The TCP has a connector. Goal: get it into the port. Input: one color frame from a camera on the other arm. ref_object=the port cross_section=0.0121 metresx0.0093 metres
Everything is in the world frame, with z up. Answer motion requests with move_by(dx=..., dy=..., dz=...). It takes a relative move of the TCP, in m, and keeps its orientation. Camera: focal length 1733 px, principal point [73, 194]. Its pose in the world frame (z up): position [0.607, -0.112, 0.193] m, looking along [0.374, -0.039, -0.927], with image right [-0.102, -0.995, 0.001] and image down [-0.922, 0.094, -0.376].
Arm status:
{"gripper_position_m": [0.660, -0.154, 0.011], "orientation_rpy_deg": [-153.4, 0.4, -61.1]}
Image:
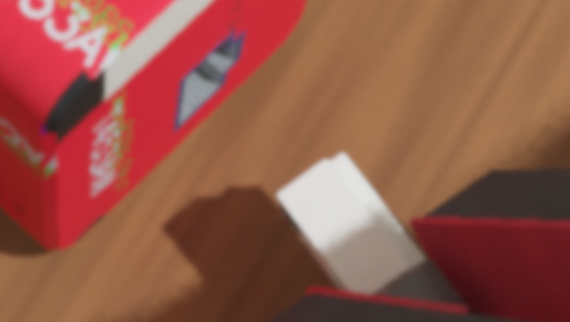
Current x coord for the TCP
0.660

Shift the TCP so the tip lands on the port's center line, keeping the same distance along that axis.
move_by(dx=0.001, dy=-0.001, dz=0.000)

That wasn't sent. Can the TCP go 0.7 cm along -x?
move_by(dx=-0.007, dy=0.000, dz=0.000)
